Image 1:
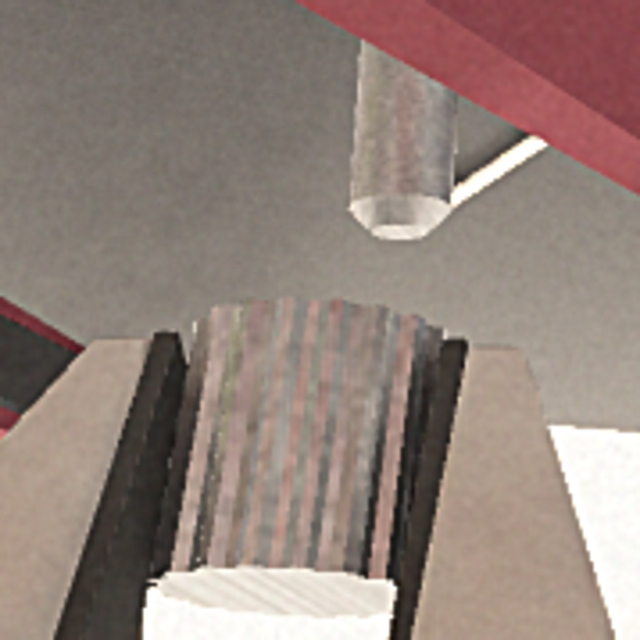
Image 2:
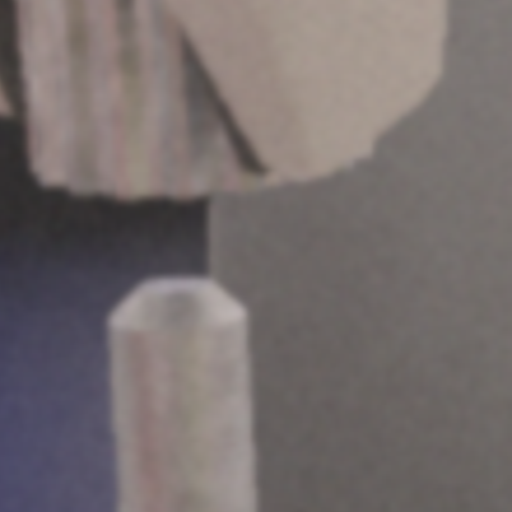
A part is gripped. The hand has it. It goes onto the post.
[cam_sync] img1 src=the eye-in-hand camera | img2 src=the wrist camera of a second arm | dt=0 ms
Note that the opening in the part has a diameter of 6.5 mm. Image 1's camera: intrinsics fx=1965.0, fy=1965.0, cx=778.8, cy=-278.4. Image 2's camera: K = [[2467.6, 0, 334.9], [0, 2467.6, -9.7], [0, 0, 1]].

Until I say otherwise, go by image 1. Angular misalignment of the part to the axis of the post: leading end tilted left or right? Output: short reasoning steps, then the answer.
Leading end at [326, 337]
10 mm back along its center line: [300, 515]
If it were straight, that would be at [313, 518]
The difference has a component of 12.6 px left
At about 18.18 px/mm, that's 12.6 / 18.18 = 0.7 mm
Its tail end leans asin(0.7 / 10) = 4° that way, so its leading end points right
Answer: right
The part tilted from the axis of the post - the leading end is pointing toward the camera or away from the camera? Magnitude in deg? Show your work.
Leading end at [326, 337]
10 mm back along its center line: [300, 515]
If it were straight, that would be at [313, 518]
The difference has a component of 1.6 px toward the camera
At about 2.66 px/mm, that's 1.6 / 2.66 = 0.6 mm
Its tail end leans asin(0.6 / 10) = 3° that way, so its leading end points away from the camera
Answer: 3° away
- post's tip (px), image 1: [399, 232]
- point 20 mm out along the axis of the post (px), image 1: [378, 587]
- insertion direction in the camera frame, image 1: [-0.04, -0.87, 0.50]
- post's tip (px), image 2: [175, 285]
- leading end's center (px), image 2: [206, 155]
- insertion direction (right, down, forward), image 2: [0.05, 1.00, 0.07]
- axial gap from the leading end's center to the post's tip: 6.3 mm
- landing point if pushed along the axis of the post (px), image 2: [213, 297]
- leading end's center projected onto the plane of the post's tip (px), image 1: [334, 230]
